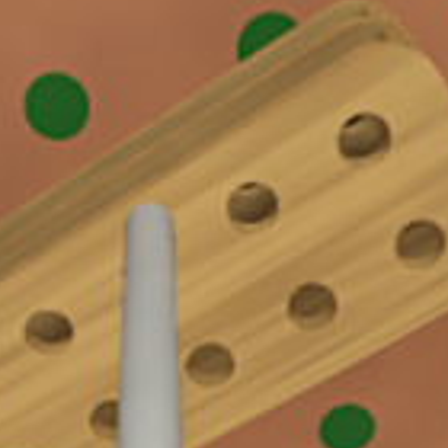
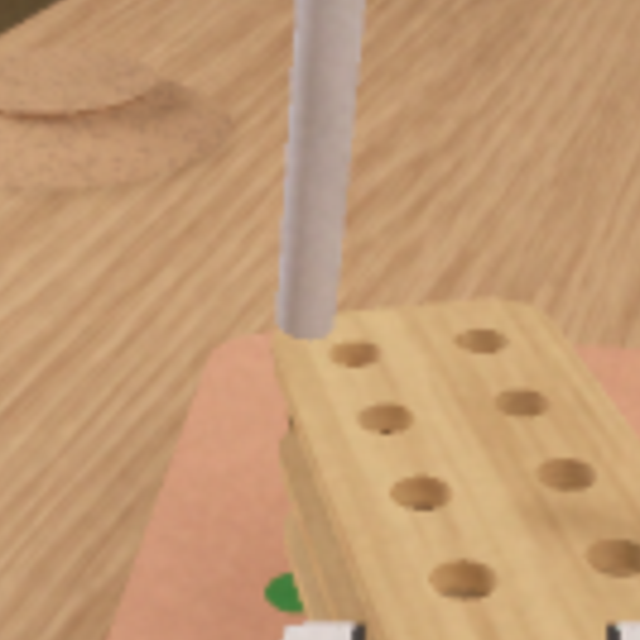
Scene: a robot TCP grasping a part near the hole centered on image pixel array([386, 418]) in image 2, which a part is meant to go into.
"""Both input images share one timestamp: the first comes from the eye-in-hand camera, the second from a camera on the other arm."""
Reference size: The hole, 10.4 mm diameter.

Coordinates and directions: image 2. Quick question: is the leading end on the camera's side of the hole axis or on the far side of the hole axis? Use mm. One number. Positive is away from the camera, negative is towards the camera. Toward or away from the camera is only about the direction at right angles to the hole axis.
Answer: -16.8

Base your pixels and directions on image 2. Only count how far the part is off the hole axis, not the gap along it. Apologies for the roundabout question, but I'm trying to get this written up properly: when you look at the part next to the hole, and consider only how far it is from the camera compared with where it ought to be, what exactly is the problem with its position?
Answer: It's too close to the camera

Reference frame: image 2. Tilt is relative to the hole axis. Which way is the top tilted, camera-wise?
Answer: Toward the camera.

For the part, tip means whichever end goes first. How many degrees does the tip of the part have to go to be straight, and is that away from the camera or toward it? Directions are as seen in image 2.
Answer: 3°, toward the camera

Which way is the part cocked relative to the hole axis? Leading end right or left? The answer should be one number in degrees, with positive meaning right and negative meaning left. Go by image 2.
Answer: -7

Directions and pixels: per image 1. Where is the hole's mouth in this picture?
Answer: (252, 208)

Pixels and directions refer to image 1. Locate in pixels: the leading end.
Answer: (149, 224)

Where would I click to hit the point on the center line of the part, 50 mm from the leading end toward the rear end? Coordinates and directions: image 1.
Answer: (149, 381)

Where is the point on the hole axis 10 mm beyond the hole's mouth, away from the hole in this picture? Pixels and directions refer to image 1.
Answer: (256, 225)

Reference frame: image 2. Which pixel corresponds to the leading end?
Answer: (305, 327)

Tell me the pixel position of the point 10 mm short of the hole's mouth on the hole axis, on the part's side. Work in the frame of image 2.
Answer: (385, 366)

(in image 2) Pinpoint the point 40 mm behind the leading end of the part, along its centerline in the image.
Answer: (326, 60)

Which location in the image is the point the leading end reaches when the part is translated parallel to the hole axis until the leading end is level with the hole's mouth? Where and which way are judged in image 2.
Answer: (311, 470)

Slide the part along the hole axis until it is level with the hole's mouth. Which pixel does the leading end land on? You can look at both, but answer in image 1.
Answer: (149, 179)
